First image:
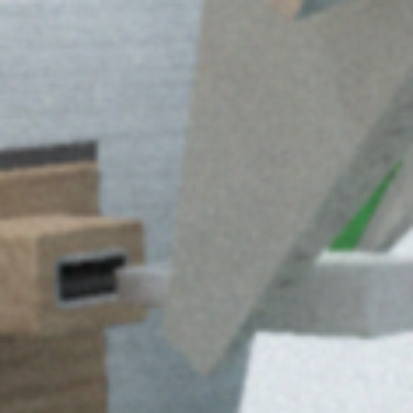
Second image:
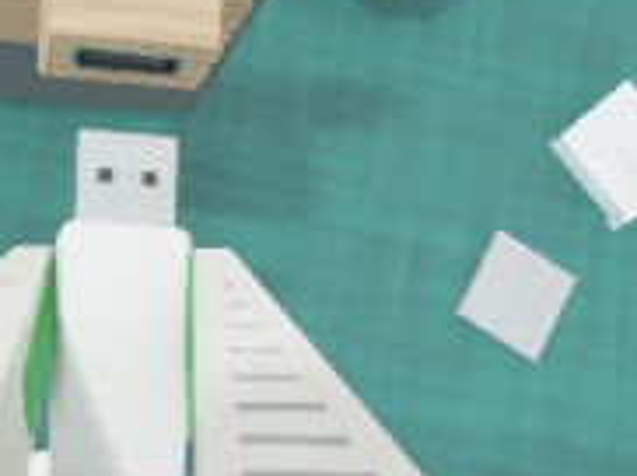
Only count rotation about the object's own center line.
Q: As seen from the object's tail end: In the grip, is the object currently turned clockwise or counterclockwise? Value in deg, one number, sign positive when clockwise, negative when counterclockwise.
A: 12.6
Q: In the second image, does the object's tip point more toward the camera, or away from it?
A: away
